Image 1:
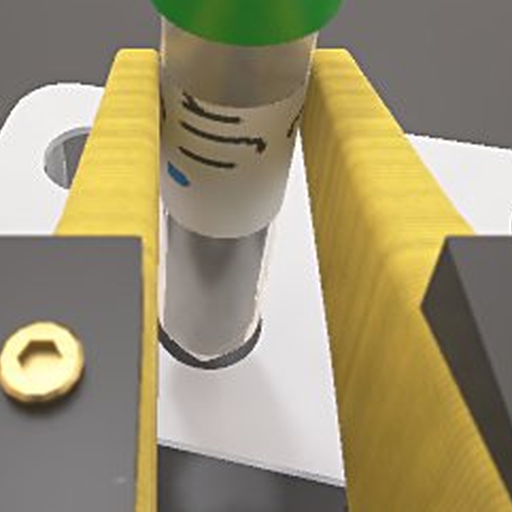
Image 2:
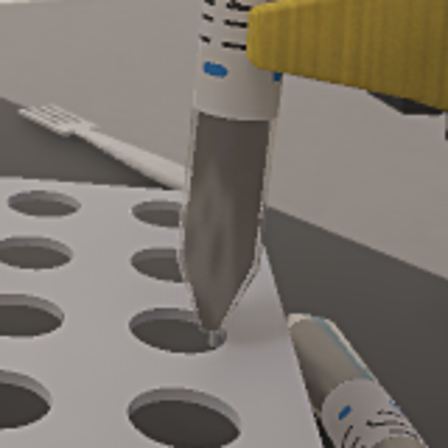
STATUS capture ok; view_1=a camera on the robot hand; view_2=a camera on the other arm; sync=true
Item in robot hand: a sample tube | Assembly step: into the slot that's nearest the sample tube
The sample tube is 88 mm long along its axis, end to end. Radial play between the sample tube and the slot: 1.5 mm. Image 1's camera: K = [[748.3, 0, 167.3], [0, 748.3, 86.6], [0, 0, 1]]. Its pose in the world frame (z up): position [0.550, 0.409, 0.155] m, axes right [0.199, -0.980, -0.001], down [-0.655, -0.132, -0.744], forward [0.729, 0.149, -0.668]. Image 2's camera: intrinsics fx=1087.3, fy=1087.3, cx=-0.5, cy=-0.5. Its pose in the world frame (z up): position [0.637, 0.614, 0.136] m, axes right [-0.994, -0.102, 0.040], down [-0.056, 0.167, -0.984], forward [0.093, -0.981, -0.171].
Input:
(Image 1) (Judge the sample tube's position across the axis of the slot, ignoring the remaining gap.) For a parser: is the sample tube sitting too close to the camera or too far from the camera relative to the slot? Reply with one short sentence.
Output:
It is too close to the camera.
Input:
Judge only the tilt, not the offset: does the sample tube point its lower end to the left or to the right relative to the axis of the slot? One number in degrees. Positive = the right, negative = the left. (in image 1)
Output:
-1
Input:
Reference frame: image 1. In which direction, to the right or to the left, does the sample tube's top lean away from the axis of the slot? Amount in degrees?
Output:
right, 1°
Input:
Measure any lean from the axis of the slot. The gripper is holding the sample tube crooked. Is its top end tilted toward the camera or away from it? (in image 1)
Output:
toward
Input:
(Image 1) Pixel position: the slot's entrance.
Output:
[207, 317]
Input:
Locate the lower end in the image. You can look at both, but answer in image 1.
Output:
[203, 349]
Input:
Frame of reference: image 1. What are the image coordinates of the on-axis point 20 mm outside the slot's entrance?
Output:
[211, 247]
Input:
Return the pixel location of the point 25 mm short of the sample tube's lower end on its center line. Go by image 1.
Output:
[212, 267]
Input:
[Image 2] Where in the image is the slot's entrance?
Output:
[177, 329]
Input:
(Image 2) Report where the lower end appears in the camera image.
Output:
[209, 330]
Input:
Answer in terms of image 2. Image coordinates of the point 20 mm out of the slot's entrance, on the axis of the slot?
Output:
[184, 231]
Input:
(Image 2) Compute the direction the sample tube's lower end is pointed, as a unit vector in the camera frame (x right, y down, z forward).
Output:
[-0.08, 0.99, 0.15]
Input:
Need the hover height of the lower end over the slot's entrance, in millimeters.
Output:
0 mm
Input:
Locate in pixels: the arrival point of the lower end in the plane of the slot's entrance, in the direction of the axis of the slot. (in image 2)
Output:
[209, 331]
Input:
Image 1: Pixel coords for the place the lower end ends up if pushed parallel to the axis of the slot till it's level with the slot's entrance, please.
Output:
[203, 350]
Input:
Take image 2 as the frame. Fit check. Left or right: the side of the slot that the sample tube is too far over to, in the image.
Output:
Right
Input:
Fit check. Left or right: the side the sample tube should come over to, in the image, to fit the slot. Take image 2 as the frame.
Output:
Left
